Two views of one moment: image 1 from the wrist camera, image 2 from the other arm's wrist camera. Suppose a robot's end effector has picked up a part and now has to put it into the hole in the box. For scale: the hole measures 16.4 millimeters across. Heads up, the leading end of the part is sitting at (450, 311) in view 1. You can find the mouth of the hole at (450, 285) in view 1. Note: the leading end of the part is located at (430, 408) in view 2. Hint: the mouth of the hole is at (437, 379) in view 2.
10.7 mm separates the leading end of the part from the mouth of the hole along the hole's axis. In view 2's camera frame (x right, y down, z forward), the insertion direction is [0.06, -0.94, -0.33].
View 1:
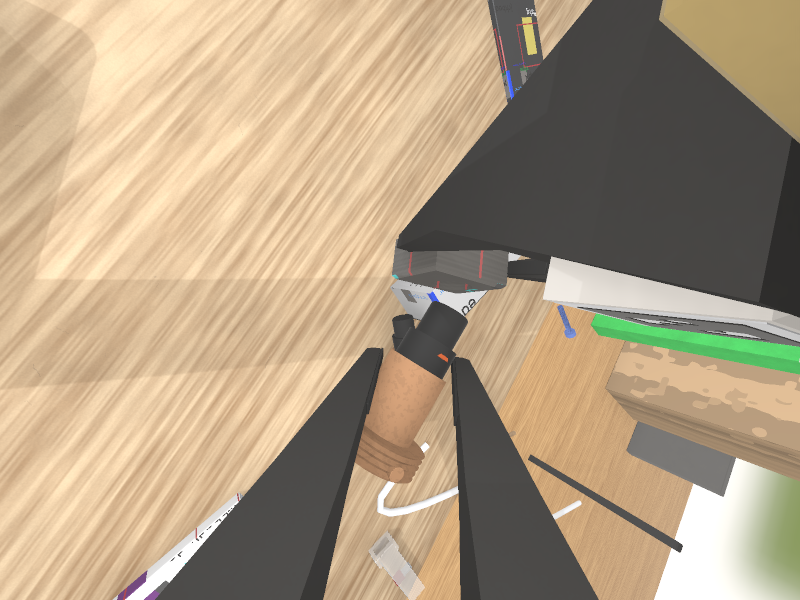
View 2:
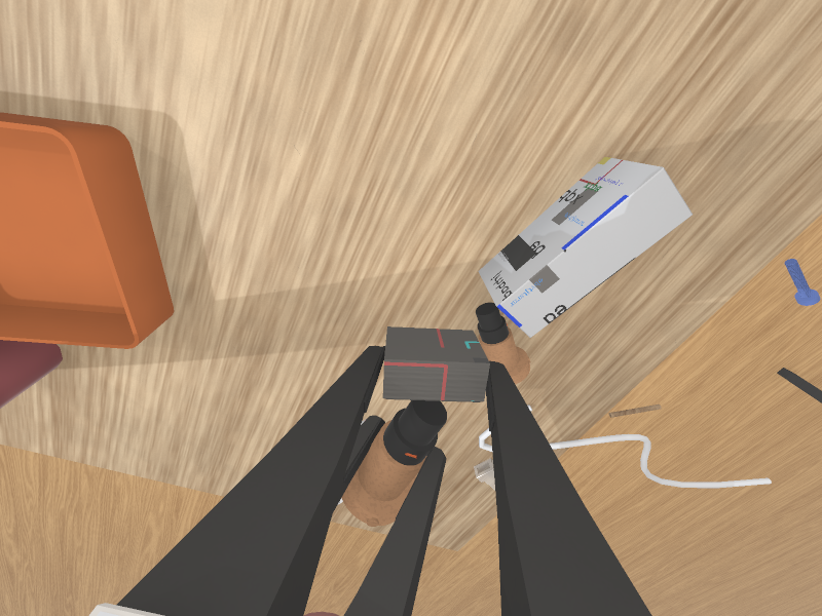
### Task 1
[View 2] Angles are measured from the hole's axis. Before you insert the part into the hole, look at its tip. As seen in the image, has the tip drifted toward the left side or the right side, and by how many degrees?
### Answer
The right side, 23 degrees

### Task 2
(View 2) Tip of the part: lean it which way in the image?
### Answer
Left

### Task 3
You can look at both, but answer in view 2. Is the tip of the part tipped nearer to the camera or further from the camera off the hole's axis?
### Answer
Nearer

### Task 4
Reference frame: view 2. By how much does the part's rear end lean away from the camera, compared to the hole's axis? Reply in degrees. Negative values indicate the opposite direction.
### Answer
10

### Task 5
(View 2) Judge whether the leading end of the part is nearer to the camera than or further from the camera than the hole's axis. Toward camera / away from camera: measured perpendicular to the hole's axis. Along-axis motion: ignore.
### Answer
Nearer

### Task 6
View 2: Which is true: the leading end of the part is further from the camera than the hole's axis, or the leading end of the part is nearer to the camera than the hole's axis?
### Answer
Nearer

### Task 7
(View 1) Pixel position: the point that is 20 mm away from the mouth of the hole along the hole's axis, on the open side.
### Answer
(446, 336)

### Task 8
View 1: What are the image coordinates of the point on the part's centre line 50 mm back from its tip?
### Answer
(380, 430)

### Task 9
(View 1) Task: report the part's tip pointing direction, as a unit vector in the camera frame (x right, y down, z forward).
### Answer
[0.52, -0.84, 0.13]

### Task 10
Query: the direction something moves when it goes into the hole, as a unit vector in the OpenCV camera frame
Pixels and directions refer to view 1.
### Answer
[0.11, -0.98, 0.14]

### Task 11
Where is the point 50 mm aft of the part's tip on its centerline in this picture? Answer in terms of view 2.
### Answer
(381, 475)

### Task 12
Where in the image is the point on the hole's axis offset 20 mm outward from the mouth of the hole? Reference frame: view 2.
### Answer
(433, 422)

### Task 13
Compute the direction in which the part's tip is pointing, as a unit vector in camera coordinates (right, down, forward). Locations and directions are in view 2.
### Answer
[0.42, -0.76, -0.49]

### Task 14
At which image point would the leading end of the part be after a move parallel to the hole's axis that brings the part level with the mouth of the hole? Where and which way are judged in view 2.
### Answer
(432, 384)

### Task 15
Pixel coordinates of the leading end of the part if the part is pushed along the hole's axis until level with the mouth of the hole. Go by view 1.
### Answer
(452, 283)

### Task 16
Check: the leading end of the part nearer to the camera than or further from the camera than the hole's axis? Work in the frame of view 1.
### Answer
Nearer

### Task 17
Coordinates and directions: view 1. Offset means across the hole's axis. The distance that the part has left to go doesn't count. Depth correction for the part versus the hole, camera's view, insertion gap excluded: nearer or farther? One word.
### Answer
farther

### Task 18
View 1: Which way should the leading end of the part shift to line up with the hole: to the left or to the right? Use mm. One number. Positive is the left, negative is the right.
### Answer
0.7

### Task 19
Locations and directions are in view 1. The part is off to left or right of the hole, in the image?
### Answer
Right
